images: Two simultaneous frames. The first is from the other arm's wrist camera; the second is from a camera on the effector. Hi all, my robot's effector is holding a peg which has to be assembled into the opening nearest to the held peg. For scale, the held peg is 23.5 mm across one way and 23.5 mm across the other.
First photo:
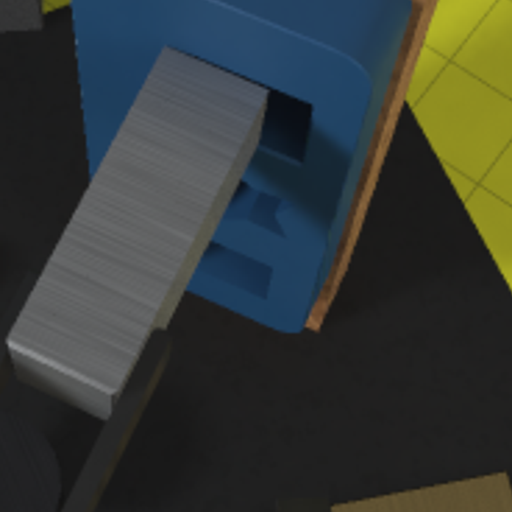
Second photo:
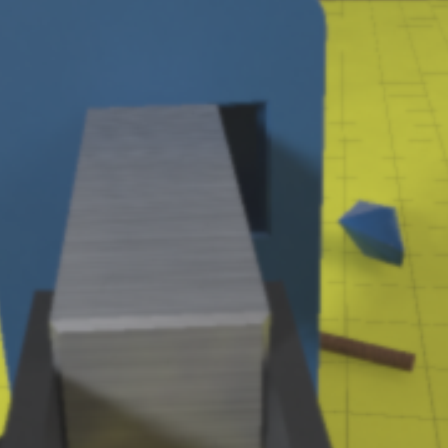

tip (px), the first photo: (214, 92)
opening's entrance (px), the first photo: (248, 113)
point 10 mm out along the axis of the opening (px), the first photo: (228, 151)
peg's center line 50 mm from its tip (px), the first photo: (111, 292)
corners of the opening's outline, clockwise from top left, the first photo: (192, 56), (312, 106), (299, 165), (190, 118)
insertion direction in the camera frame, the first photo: [0.43, -0.85, 0.30]
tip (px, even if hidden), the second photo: (154, 163)
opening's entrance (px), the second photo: (196, 175)
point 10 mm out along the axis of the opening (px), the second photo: (200, 197)
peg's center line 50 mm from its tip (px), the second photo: (159, 305)
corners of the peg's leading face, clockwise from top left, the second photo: (93, 111), (211, 107), (212, 213), (100, 217)
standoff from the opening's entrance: 0.1 mm
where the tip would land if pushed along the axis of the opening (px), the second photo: (154, 163)
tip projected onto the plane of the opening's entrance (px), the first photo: (215, 92)
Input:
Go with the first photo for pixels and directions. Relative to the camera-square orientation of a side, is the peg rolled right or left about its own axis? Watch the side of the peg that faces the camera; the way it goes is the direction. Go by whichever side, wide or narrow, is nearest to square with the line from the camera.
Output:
left
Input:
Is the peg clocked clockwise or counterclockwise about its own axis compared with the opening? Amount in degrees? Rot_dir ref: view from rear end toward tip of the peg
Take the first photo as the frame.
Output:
clockwise, 1°
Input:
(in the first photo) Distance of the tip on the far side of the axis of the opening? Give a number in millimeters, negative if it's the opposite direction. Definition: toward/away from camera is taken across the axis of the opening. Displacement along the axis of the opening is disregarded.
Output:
-1.5
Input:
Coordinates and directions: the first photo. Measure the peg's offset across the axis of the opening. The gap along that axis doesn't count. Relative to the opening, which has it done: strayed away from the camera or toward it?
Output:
toward
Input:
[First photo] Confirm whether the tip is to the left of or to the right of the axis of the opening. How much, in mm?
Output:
left, 8.3 mm
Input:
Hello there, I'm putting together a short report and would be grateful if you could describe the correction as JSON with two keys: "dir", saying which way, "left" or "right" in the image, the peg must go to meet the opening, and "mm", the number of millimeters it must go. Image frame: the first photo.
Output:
{"dir": "right", "mm": 8.3}
